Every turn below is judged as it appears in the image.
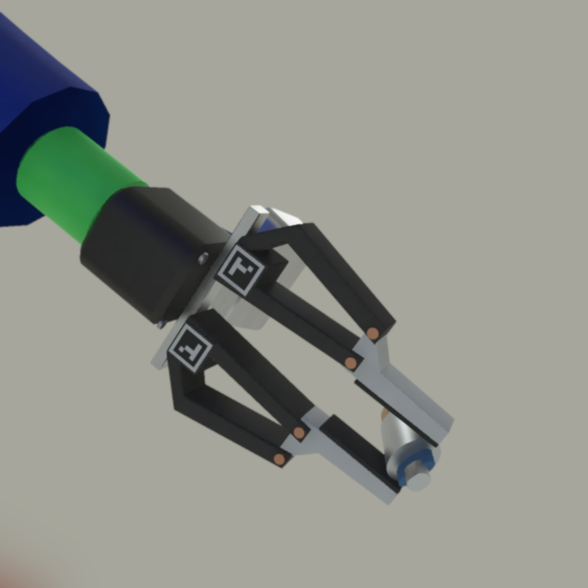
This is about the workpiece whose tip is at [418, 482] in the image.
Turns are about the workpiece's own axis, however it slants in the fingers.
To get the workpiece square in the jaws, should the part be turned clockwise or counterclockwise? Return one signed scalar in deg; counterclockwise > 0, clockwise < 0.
+17.6

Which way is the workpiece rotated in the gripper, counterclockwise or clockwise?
clockwise
